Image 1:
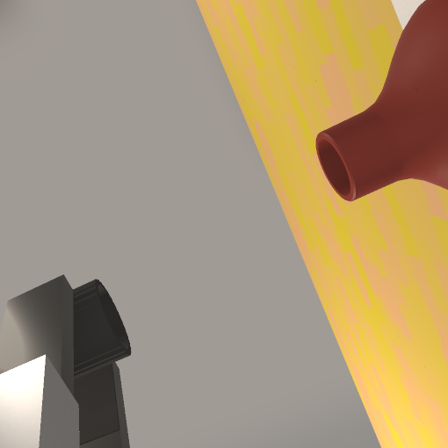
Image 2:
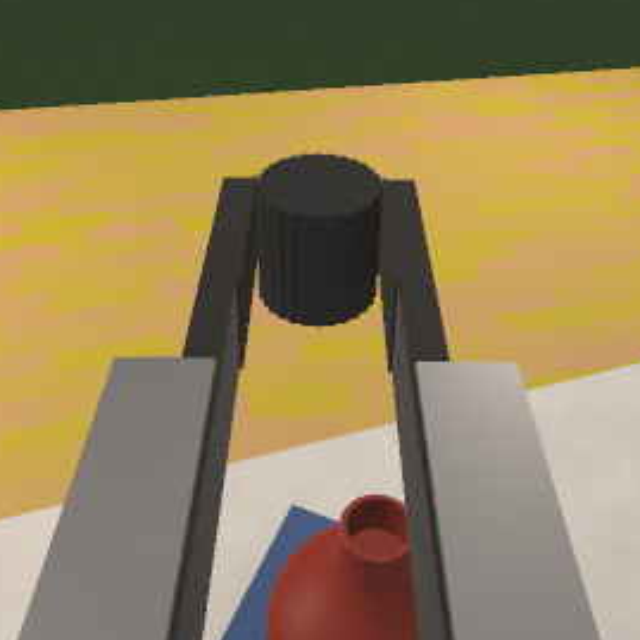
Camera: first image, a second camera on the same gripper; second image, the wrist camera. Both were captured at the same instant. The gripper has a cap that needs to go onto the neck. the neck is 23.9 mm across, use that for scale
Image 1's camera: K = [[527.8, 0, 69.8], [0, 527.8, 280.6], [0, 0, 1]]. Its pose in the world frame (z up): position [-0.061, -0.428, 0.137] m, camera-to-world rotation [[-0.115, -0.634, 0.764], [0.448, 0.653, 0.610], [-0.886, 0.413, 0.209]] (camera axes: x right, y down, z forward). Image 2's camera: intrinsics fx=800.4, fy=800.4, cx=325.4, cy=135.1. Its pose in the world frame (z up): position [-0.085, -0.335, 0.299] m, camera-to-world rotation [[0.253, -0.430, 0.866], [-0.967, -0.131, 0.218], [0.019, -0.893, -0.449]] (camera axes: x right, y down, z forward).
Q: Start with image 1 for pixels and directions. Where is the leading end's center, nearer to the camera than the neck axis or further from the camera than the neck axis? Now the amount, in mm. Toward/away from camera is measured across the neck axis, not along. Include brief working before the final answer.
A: Image 1: leading end at (113, 316), neck at (333, 167)
Image 2: leading end at (317, 287), neck at (378, 526)
Let g be the gap along the axis, d the offset away from image 1's camera, and s the offset downward in image 1
s ≈ 15.3 mm
In image 1 it looks 85.7 mm out along the axis: 0.96 g + 0.28 d - 0.01 s = 85.7
In image 2 it looks -20.3 mm across the axis (right is positive): -0.56 d - 0.83 s = -20.3
Solving: g = 85.5 mm, d = 13.6 mm
=> 13.6 mm further
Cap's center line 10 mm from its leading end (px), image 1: (89, 327)
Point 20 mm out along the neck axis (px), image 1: (272, 196)
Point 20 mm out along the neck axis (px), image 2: (381, 480)
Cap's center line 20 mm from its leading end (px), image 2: (318, 223)
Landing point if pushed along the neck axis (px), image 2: (313, 511)
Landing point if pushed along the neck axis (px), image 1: (342, 215)
